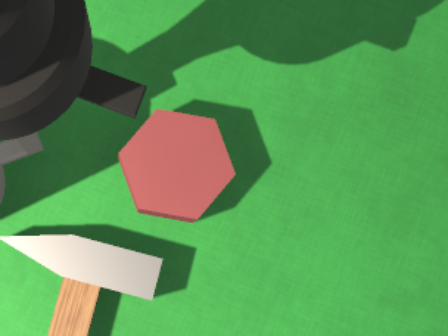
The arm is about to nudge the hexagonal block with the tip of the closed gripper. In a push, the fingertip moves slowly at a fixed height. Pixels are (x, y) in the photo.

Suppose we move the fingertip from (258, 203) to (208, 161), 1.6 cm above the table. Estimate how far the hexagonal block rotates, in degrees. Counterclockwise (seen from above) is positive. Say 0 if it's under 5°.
23
